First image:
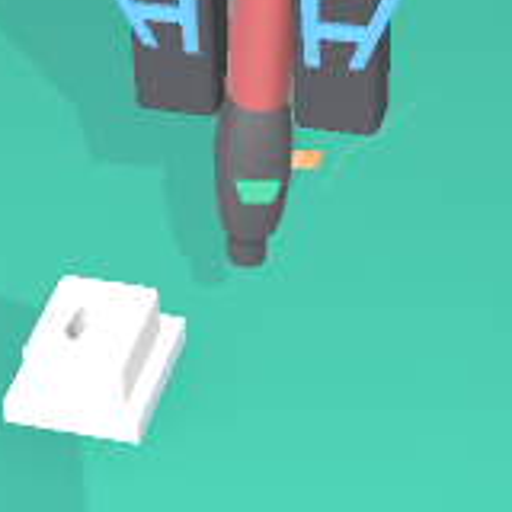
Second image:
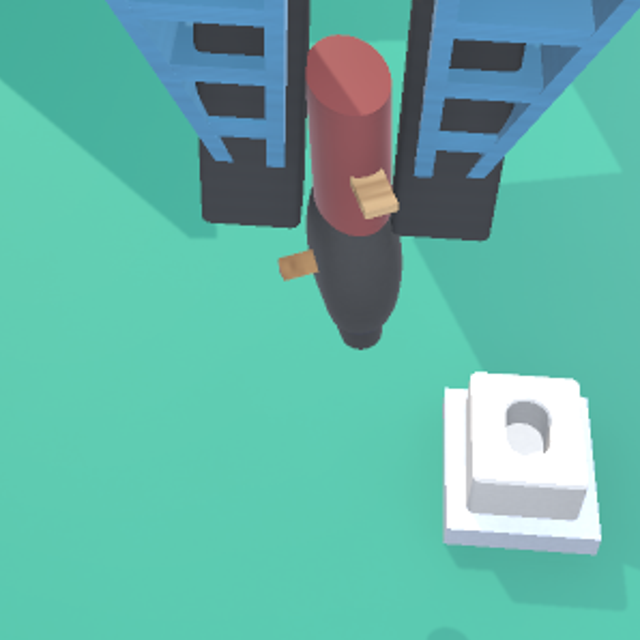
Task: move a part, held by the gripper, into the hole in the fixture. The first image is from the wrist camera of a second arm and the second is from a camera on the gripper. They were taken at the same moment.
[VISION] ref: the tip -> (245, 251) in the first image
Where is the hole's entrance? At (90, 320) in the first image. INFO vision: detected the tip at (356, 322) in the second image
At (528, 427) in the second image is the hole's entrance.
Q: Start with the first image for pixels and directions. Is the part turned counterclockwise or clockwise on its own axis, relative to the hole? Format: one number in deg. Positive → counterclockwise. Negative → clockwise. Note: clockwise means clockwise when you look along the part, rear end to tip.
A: 21
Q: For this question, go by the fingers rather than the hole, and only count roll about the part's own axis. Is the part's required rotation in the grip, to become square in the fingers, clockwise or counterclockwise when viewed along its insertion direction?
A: Clockwise
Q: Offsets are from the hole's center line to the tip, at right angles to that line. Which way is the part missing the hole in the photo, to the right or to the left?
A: It's missing it to the right.
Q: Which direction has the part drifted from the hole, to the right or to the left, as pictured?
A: It has drifted to the right.
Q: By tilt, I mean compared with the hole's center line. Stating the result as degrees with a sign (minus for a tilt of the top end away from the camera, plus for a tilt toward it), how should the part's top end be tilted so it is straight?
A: +5°
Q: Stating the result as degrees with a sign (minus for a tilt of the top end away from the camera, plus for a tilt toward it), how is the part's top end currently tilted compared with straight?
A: -5°
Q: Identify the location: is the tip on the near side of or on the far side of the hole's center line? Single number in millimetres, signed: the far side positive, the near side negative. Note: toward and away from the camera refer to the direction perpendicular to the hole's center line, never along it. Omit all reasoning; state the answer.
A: -8.8
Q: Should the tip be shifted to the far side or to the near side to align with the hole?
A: Far side
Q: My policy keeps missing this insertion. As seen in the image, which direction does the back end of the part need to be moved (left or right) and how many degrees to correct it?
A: Left, 6 degrees
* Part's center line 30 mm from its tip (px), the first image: (261, 41)
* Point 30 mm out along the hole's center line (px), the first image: (70, 142)
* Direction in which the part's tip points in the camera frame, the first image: [-0.04, 0.77, 0.64]
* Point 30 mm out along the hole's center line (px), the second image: (568, 265)
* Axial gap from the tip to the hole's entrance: 16.8 mm
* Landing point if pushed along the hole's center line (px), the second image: (349, 408)
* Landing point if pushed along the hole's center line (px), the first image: (249, 348)
